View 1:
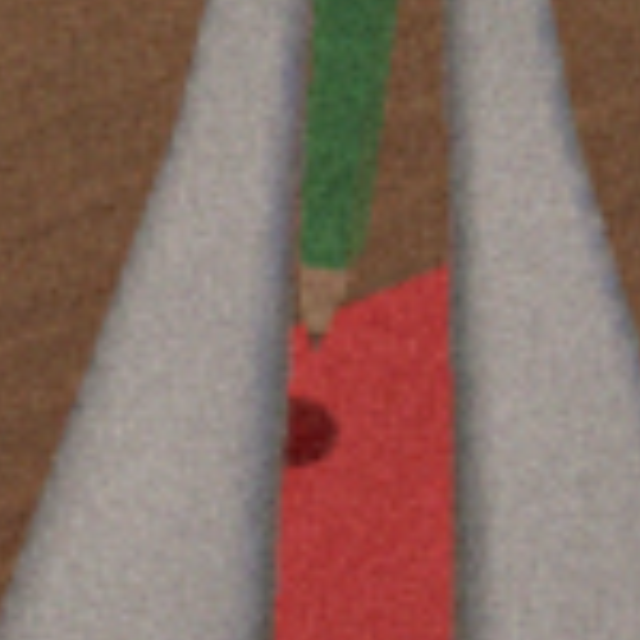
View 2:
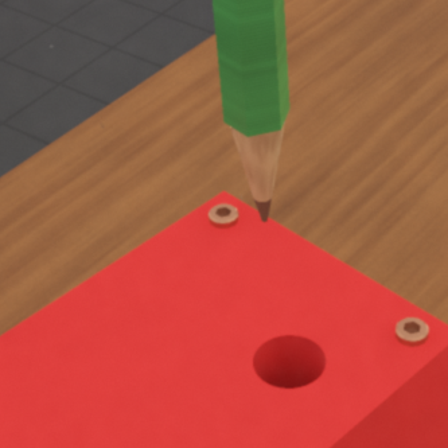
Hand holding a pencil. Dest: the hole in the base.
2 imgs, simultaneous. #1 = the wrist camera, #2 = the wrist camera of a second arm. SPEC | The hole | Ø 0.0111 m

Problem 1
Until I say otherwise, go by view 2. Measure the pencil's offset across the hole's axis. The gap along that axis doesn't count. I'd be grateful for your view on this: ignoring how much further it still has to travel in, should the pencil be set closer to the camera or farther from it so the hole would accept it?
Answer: closer
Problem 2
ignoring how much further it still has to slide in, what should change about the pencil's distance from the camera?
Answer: make it closer
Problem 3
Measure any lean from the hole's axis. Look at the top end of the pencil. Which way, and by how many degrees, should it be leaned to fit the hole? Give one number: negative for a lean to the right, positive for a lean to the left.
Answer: -1.7°
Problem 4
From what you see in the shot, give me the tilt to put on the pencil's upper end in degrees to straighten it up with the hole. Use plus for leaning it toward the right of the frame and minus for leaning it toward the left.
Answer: 1.7°
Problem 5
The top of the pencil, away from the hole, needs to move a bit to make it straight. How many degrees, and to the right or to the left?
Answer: 1.7° to the right
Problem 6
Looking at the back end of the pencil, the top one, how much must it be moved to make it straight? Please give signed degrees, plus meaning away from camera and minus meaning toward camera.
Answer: +4.4°
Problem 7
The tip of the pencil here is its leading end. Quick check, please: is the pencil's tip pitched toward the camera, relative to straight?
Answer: No
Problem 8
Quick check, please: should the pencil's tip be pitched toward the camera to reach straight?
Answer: Yes
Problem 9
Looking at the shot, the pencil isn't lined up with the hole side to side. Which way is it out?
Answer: Left
